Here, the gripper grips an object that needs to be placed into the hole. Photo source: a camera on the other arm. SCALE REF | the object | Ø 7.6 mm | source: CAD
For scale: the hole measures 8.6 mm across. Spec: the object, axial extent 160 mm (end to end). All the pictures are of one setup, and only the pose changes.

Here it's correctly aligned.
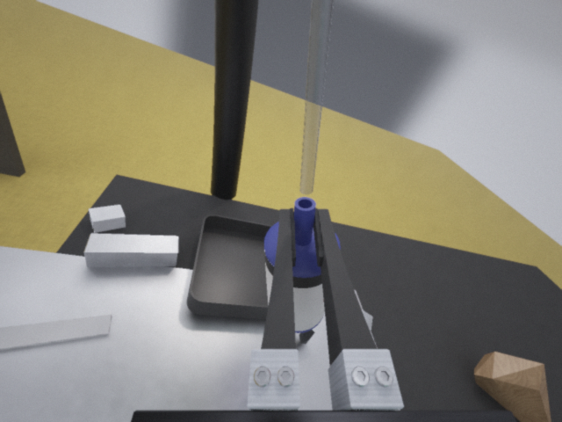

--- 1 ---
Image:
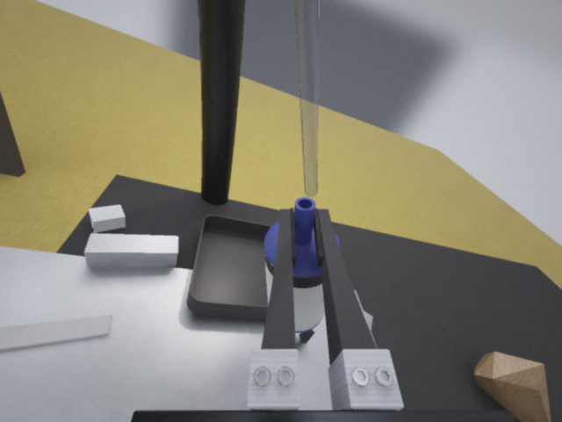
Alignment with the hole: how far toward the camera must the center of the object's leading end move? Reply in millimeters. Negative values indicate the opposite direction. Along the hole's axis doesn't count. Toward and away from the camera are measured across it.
+2.4

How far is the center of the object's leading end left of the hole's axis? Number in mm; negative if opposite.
-2.8

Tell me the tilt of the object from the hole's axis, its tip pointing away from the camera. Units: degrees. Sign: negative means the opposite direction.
+11

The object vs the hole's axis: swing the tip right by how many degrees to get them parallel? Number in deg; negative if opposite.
-5

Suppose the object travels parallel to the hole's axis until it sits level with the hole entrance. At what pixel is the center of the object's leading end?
(310, 201)

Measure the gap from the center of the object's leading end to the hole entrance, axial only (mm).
7.0

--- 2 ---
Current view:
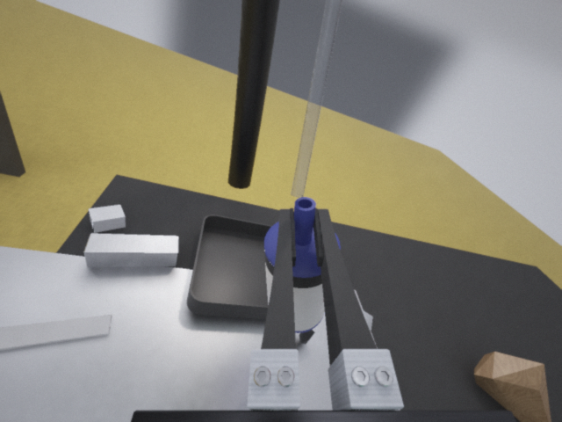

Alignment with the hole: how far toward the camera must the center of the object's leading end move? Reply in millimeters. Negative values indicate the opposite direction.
+2.3

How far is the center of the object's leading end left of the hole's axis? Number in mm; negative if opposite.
+5.1

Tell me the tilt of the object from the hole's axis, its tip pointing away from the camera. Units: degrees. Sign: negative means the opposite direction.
-25

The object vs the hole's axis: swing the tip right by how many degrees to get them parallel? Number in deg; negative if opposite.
+7

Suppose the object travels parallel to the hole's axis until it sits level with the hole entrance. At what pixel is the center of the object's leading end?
(296, 200)

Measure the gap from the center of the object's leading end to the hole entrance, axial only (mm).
3.9

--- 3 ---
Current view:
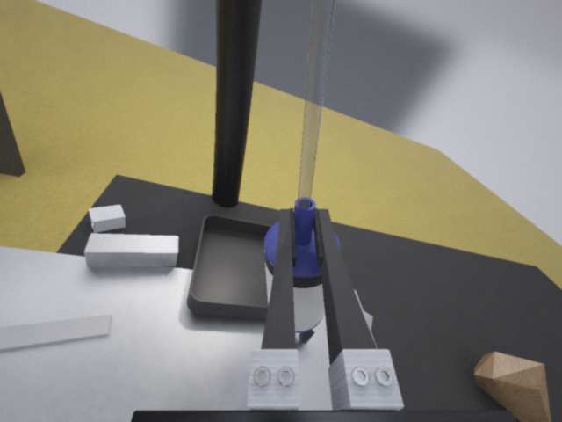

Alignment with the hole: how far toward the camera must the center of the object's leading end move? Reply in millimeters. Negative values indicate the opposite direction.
-1.1

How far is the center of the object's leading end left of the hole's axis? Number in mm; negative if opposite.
+0.9

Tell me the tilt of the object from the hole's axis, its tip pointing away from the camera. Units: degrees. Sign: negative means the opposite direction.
+3

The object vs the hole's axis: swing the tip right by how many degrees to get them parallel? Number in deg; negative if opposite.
+1

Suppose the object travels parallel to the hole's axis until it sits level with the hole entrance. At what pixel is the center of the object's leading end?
(303, 204)

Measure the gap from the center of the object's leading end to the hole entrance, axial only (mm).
0.4

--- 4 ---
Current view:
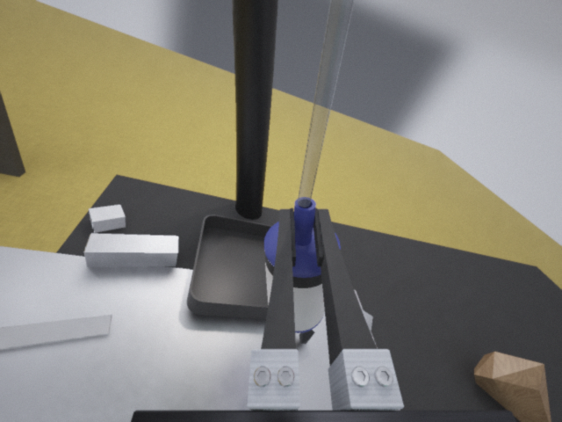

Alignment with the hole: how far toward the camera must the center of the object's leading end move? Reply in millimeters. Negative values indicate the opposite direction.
-1.0

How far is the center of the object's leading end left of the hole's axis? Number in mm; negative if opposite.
+0.9

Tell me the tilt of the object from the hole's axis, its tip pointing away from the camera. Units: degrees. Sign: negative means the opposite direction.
+3

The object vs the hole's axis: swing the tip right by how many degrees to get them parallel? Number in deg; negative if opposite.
+5

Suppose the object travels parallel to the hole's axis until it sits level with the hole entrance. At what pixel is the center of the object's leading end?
(303, 204)

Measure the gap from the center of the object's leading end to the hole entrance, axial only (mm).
1.5

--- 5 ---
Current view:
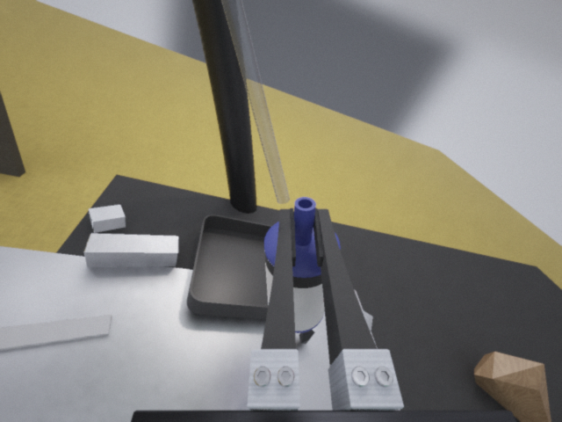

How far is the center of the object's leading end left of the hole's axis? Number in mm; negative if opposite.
+12.7

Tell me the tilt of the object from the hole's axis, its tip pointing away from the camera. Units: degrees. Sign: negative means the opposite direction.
-7

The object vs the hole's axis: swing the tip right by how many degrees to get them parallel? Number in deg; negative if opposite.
-13

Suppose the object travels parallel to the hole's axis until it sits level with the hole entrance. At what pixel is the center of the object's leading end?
(283, 203)

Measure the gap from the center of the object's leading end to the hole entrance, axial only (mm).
2.3

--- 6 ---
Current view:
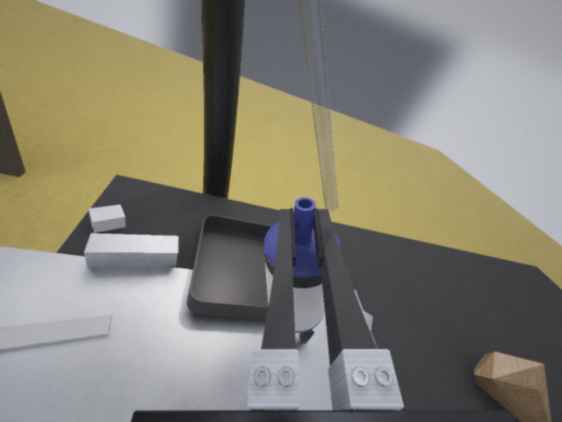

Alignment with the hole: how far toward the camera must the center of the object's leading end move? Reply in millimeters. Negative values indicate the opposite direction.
-2.1

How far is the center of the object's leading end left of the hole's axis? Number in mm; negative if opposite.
-15.3

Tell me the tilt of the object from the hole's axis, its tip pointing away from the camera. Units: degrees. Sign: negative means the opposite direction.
0

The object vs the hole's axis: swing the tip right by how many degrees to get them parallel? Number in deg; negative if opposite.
-13

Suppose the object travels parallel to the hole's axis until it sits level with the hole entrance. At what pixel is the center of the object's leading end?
(331, 209)

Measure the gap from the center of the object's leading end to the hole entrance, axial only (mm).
2.1

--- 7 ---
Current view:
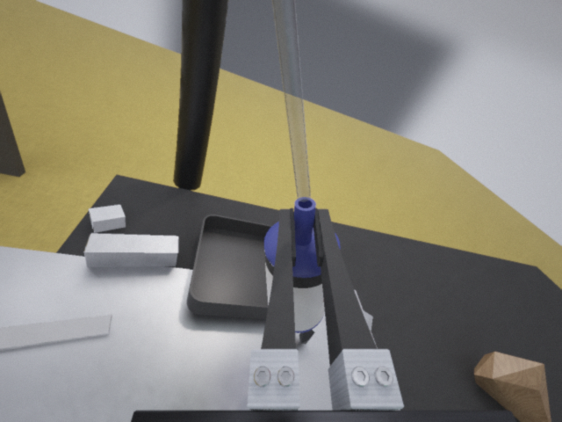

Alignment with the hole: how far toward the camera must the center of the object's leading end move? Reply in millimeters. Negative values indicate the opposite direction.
-5.9

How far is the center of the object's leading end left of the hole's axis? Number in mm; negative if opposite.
+0.9

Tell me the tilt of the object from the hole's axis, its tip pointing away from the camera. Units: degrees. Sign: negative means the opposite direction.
0

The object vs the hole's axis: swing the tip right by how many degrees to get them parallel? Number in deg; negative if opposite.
-8

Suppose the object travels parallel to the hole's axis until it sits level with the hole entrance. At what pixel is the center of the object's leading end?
(303, 210)

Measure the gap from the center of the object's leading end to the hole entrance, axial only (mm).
9.4
